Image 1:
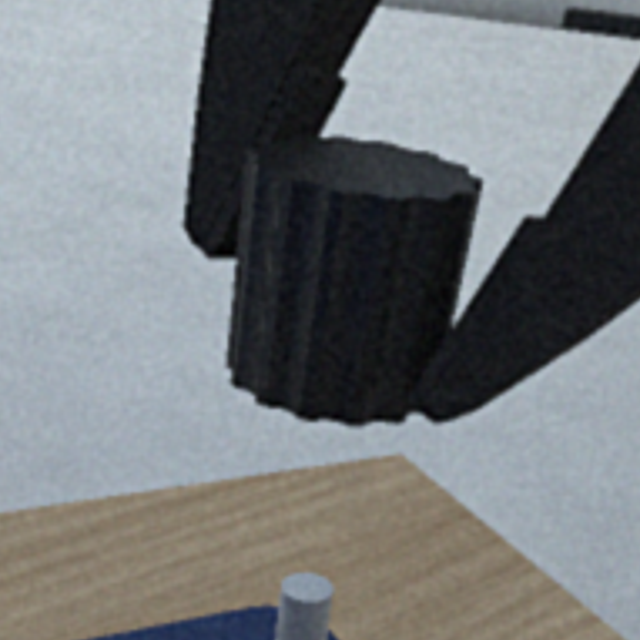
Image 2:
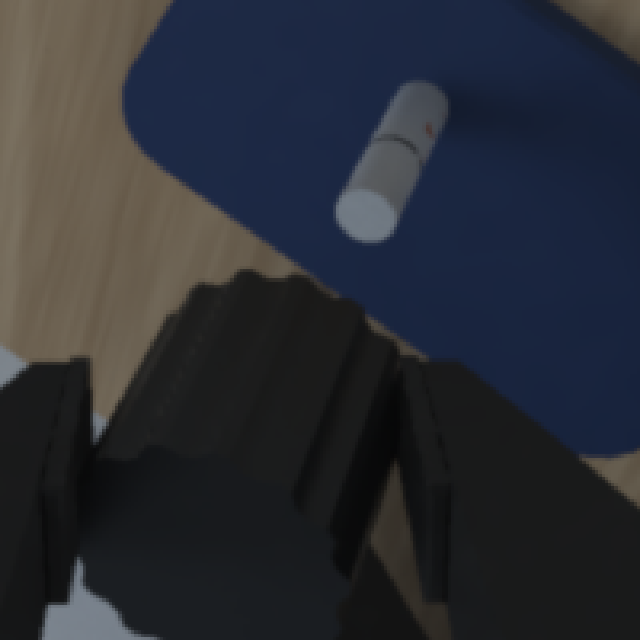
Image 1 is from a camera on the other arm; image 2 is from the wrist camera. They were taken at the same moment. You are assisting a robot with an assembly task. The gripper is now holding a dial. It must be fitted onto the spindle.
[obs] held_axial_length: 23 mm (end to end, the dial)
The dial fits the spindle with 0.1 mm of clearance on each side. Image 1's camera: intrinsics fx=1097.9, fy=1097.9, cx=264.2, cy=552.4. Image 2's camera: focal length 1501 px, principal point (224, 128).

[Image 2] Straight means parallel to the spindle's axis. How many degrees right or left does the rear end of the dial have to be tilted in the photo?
2° left.
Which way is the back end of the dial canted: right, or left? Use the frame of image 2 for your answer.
It's canted right.
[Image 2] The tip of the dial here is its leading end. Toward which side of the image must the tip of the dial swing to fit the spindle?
Right
